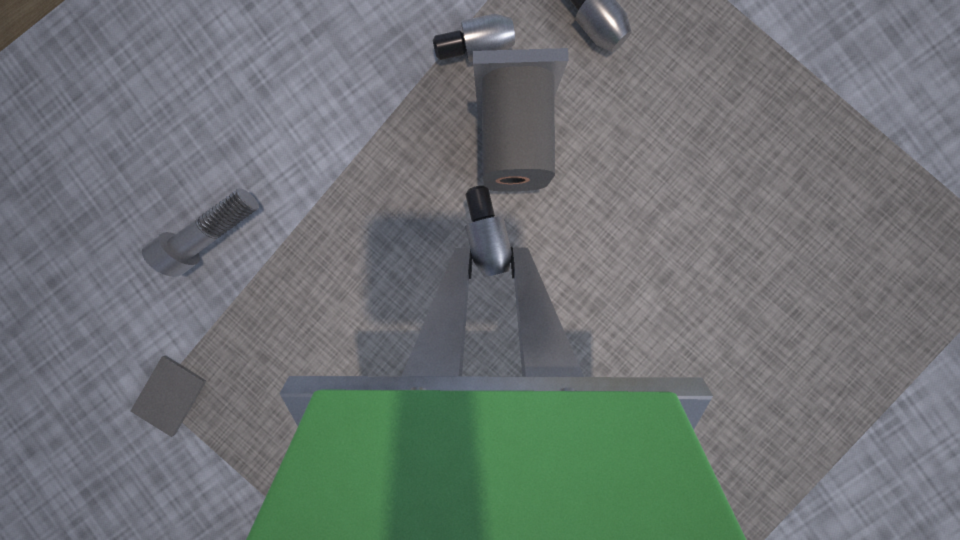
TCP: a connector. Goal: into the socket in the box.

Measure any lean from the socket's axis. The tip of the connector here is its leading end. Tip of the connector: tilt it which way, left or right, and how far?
13° to the right
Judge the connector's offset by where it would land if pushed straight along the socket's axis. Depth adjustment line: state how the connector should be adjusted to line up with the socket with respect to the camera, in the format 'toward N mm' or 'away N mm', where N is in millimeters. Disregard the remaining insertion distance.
toward 3.6 mm
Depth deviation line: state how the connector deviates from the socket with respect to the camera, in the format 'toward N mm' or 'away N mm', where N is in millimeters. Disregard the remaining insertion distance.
away 3.6 mm
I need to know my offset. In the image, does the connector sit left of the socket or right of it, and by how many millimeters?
Left of it, 14.6 mm
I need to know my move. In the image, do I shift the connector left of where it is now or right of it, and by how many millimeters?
Right of it, 14.6 mm
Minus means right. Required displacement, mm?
-14.6 mm
